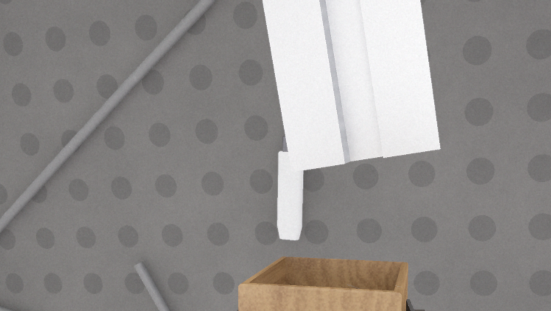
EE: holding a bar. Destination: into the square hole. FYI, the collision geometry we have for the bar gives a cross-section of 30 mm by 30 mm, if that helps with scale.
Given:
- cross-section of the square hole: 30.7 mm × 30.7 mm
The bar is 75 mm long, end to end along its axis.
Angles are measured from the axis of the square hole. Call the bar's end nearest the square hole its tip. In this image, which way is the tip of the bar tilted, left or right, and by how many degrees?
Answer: Right, 10 degrees
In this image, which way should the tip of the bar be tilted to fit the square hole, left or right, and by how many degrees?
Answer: Left, 10 degrees
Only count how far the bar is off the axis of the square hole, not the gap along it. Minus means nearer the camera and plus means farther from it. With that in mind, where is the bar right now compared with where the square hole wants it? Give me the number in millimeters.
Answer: -1.8 mm
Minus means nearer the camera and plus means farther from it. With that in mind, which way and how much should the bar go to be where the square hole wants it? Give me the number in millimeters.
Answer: +1.8 mm
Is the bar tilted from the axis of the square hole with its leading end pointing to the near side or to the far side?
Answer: far side
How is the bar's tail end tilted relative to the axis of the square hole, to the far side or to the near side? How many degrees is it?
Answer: near side, 2°
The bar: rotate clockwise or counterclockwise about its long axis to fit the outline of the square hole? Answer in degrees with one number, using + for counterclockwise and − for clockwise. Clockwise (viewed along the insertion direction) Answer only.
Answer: 0
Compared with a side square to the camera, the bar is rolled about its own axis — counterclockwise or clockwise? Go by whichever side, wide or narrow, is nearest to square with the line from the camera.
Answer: clockwise
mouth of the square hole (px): (332, 271)
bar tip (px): (371, 157)
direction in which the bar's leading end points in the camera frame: [0.16, 0.98, 0.12]
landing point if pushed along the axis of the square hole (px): (369, 274)
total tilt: 10°
